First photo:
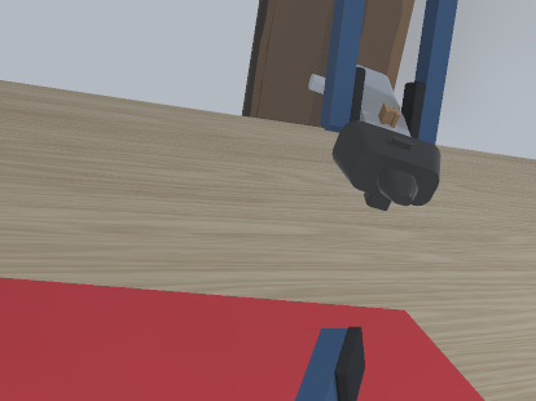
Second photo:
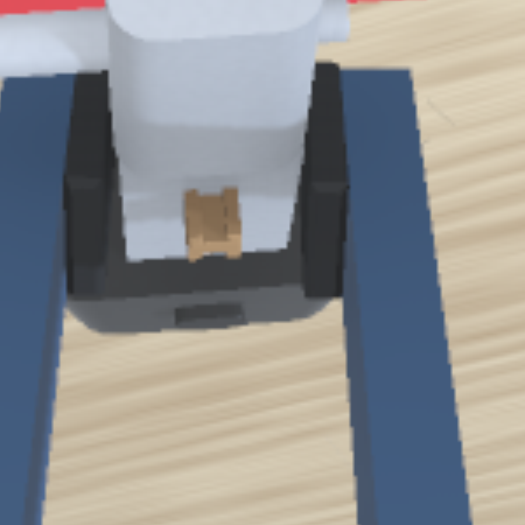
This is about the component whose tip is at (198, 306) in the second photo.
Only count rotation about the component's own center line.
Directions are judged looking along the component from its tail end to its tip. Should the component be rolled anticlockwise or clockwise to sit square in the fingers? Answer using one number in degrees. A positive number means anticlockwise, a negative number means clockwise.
-6
